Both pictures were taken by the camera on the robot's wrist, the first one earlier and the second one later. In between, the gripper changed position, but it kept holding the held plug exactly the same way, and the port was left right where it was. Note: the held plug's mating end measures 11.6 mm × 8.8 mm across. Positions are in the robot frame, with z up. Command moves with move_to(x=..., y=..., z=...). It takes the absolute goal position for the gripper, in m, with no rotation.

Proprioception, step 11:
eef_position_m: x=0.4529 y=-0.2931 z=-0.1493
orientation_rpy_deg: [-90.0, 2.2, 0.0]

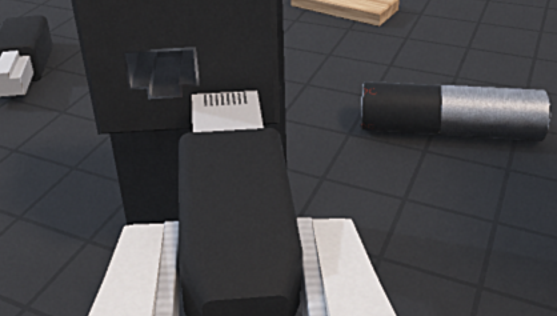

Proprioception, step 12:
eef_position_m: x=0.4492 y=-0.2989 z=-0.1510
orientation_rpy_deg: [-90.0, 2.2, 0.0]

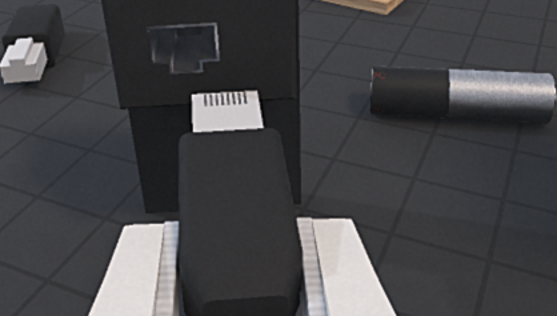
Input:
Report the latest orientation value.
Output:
[-90.0, 2.2, 0.0]
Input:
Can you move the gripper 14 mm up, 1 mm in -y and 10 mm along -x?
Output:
move_to(x=0.4392, y=-0.2999, z=-0.1370)
